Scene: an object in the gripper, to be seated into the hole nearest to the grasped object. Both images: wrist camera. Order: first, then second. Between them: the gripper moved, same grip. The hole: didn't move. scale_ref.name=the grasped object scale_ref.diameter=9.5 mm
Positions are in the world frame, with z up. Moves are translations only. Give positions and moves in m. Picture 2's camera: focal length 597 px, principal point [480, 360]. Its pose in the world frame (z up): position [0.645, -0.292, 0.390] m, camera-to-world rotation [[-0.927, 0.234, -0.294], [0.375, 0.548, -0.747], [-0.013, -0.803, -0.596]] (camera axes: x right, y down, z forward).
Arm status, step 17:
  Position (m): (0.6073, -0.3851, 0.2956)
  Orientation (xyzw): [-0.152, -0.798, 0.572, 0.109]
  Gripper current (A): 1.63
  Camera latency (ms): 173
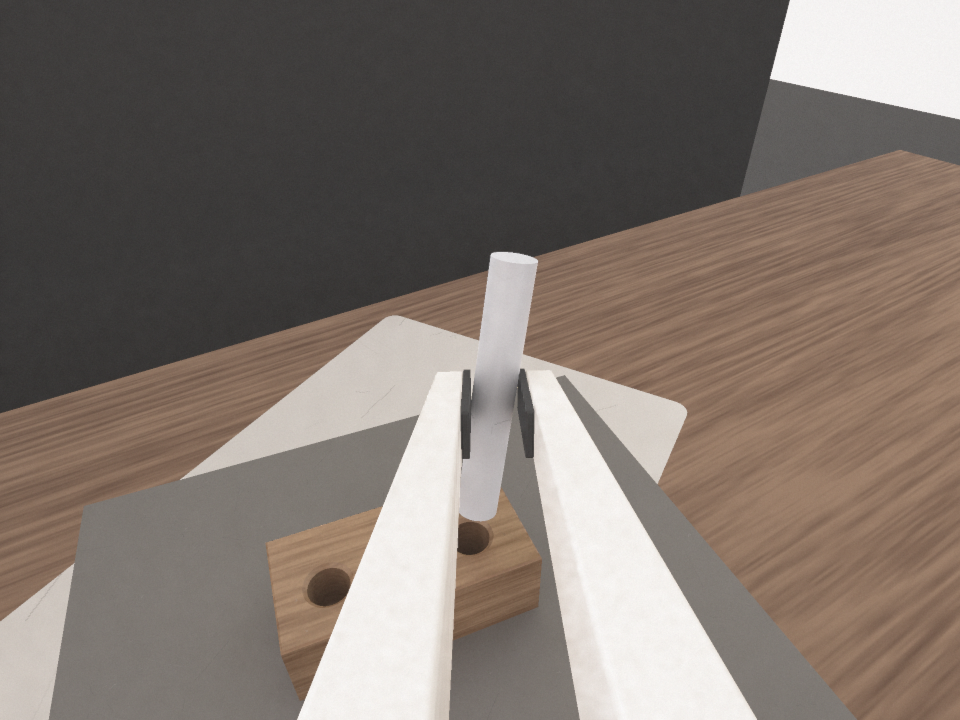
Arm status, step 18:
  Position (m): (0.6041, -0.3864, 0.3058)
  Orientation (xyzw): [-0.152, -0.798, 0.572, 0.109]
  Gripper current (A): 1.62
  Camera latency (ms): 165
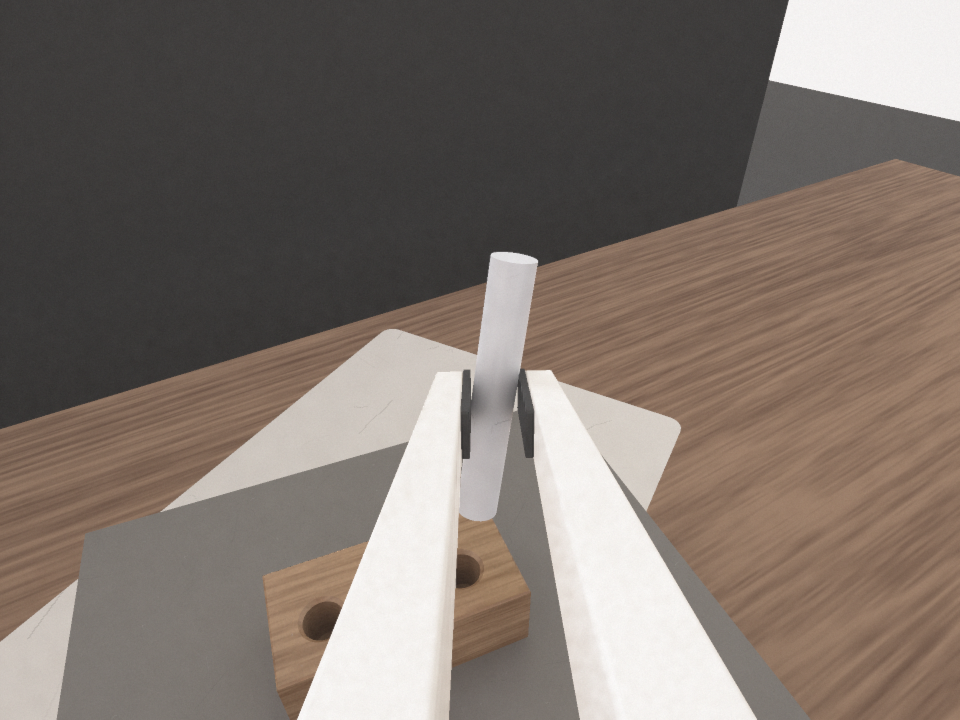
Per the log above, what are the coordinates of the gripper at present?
(0.6041, -0.3864, 0.3058)

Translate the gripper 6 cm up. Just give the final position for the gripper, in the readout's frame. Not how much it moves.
(0.6041, -0.3864, 0.3658)
